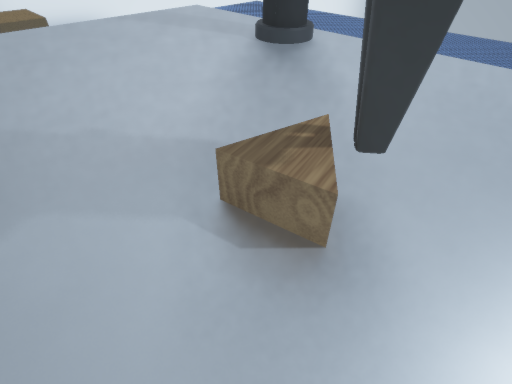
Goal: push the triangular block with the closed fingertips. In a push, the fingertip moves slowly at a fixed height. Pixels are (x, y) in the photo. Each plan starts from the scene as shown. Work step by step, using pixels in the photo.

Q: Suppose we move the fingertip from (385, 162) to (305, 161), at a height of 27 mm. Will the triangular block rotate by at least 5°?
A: Center of mass: (291, 174)
Looking along the push, its line passes 1 mm left of the center of mass.
That leaves almost no lever to turn it.
Answer: No

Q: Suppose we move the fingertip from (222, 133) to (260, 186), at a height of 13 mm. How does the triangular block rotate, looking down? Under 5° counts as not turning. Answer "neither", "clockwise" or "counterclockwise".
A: Center of mass: (291, 174)
Looking along the push, its line passes 18 mm right of the center of mass.
Pushing on the right turns it counterclockwise.
Answer: counterclockwise

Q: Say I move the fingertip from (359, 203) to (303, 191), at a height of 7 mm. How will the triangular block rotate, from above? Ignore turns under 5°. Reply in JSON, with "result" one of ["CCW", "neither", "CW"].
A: Center of mass: (291, 174)
The line of the push goes through the center of mass.
That leaves almost no lever to turn it.
Answer: {"result": "neither"}
